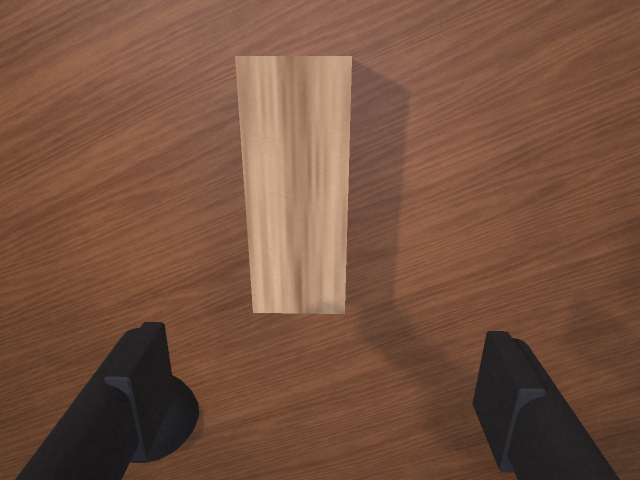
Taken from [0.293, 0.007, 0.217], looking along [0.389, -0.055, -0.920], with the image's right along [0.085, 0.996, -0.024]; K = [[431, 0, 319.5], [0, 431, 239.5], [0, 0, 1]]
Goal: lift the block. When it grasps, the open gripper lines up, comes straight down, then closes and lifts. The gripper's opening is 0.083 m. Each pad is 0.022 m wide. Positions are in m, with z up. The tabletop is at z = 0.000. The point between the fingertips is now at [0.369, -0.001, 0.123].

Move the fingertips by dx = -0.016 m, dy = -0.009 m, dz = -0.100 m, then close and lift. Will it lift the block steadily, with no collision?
Yes.

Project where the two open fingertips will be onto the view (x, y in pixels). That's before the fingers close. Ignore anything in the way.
[217, 196] and [393, 200]
